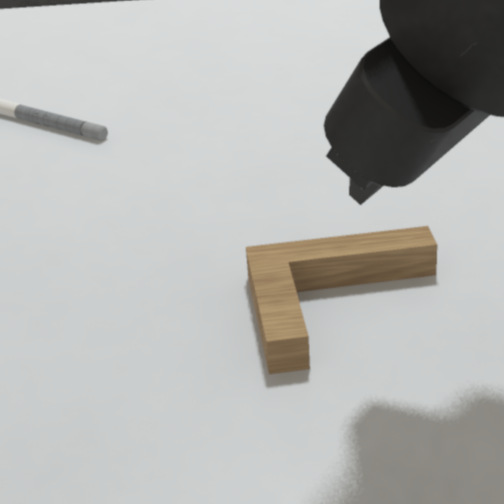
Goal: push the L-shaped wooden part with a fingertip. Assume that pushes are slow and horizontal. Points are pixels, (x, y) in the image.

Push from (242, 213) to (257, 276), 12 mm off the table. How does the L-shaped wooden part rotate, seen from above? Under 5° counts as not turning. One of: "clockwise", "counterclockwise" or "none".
counterclockwise
